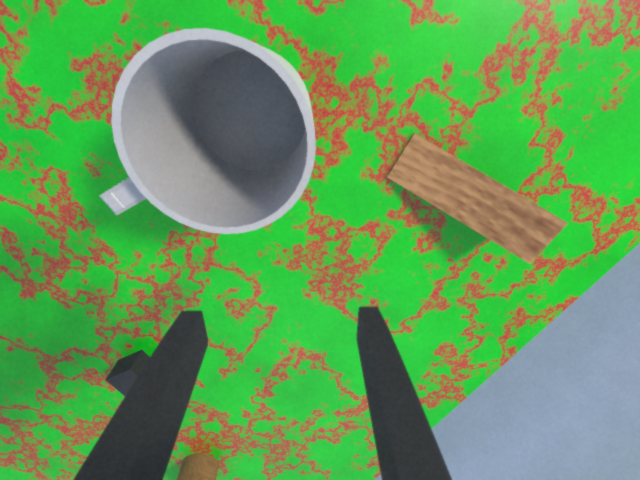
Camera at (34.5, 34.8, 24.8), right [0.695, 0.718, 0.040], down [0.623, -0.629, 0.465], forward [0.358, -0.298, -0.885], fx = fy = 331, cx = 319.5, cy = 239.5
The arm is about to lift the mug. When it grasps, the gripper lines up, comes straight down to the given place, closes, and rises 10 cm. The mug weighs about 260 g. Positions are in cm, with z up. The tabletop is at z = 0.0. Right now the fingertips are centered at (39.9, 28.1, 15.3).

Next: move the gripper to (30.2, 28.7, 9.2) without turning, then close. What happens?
It's held firmly, and lifts cleanly.

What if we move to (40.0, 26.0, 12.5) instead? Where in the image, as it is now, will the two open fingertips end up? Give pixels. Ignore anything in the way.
(196, 311) and (316, 308)

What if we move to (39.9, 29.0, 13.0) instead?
(232, 276) and (365, 274)

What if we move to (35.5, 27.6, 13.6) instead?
(112, 240) and (264, 238)

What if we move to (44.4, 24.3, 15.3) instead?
(236, 426) and (359, 421)

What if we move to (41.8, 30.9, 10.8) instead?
(298, 251) and (413, 249)

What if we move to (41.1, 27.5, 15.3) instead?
(221, 352) and (365, 348)

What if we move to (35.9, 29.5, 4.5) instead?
(213, 153) and (307, 153)
